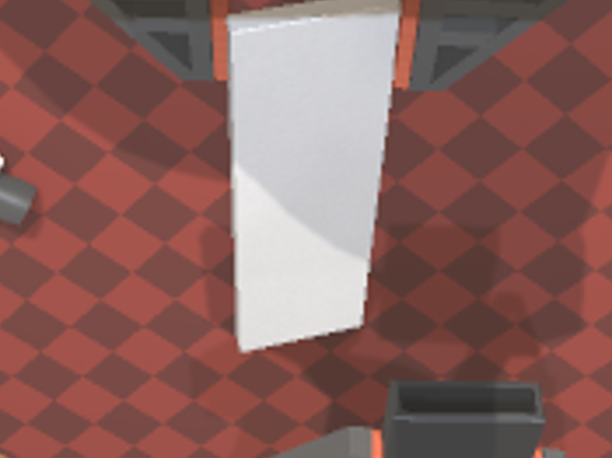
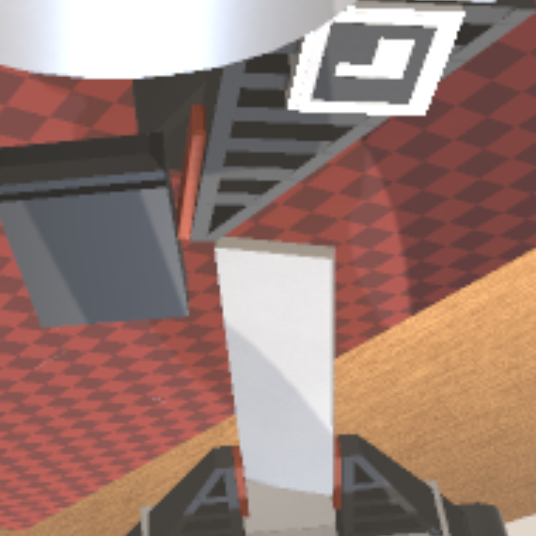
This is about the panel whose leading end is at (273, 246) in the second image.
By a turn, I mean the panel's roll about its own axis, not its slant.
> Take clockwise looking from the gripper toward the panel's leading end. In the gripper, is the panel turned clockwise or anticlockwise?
anticlockwise
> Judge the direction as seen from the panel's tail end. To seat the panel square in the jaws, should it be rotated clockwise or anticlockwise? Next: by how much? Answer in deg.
clockwise, 16°
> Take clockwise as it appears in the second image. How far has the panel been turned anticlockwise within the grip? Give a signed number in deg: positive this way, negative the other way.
-16
